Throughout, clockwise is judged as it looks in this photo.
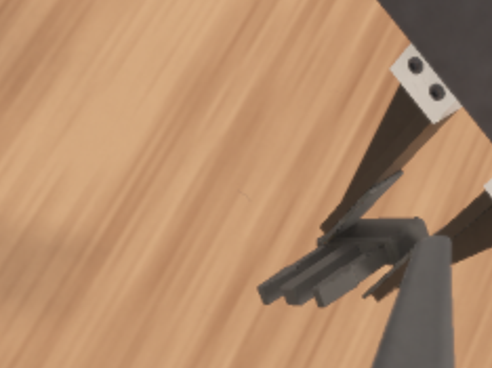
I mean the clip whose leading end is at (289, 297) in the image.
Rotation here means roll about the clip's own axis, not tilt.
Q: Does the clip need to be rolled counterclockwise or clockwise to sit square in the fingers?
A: counterclockwise
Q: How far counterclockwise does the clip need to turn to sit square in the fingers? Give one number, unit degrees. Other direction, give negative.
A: 29
